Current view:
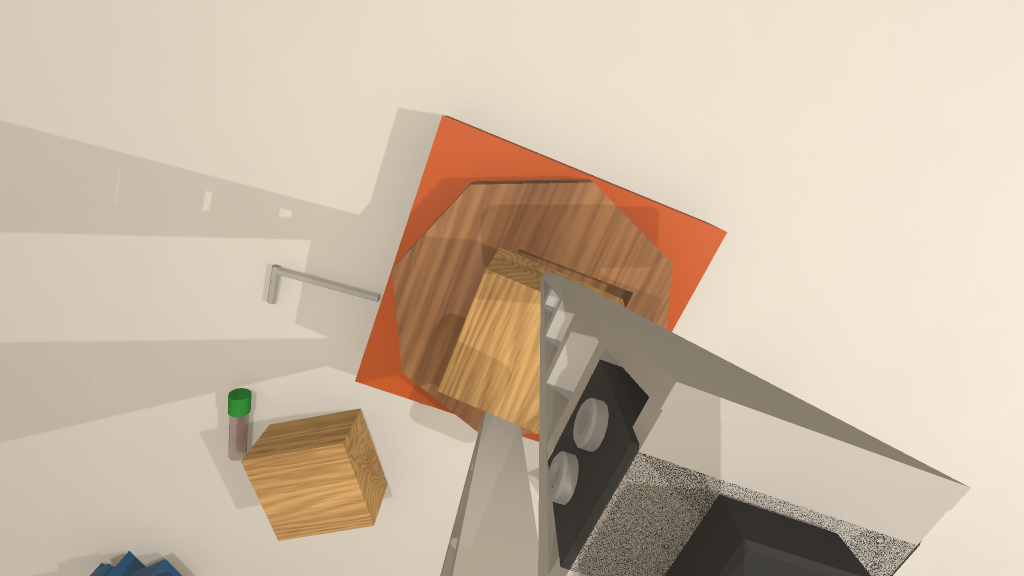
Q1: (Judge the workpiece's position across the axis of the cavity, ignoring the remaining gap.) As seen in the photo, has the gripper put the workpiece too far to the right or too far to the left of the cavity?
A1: It has put it too far to the left.
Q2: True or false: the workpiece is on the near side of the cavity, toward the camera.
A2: True
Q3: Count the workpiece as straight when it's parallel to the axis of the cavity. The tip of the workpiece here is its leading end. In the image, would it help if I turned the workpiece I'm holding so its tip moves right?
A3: No
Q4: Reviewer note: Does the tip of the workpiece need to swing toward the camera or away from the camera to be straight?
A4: The tip needs to swing 2° toward the camera.
